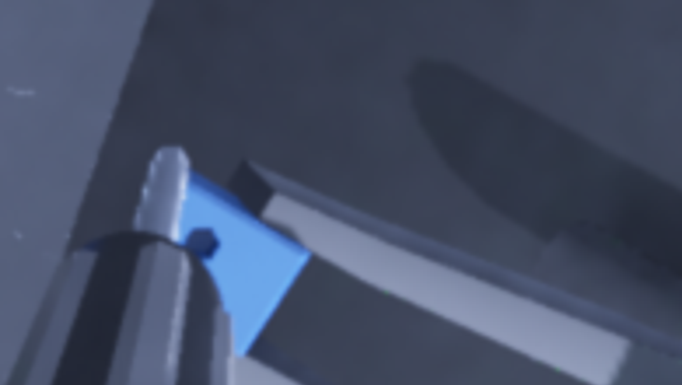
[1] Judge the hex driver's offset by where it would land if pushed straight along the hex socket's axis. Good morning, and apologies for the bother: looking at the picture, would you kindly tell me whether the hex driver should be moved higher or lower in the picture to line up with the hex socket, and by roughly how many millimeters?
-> Lower, by 13.8 mm
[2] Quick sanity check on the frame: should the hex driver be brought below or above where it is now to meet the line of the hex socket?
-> Below
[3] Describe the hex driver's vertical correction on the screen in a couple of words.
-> Move it down
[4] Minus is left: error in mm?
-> -5.5 mm
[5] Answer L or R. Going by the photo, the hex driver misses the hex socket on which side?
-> L
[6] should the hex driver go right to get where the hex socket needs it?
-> yes
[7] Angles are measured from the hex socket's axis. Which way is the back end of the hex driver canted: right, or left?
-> It's canted left.
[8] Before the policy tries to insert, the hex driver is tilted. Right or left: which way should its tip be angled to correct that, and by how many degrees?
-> Left, 6 degrees
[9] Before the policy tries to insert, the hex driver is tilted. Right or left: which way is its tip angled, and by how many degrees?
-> Right, 6 degrees
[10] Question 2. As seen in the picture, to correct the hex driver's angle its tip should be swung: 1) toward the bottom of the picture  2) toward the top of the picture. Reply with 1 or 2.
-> 1
